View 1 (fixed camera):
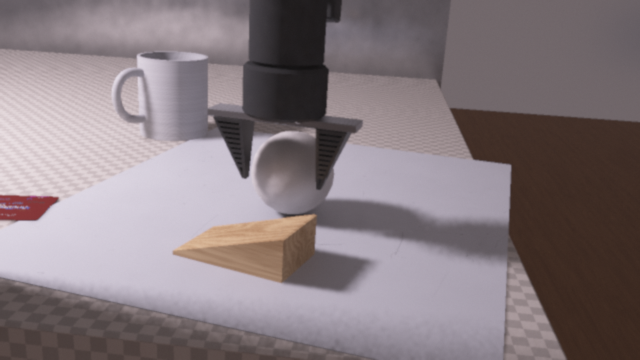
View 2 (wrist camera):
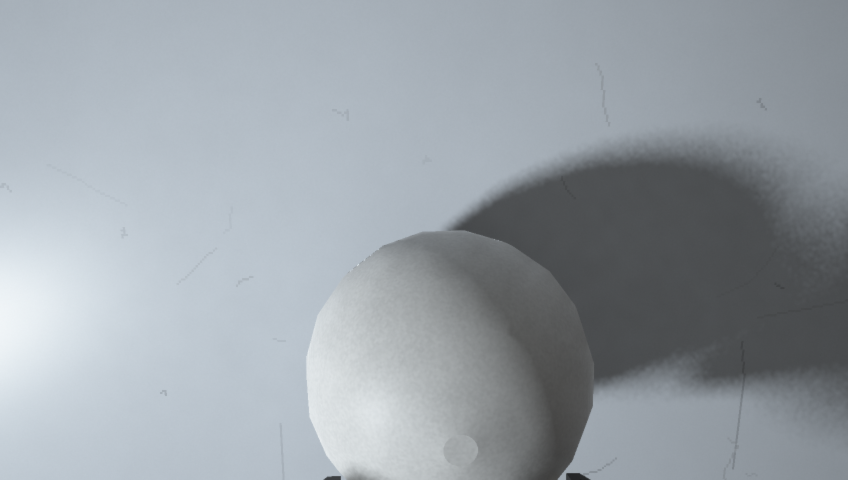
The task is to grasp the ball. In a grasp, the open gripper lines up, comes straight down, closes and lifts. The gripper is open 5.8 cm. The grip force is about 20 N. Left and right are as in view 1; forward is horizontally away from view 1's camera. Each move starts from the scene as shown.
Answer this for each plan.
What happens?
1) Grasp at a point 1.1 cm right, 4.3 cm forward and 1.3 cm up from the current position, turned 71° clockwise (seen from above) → A finger hits the ball on the way in.
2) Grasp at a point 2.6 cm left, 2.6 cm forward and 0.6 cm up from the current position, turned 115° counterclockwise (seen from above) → A finger catches its edge, and pushes it aside.
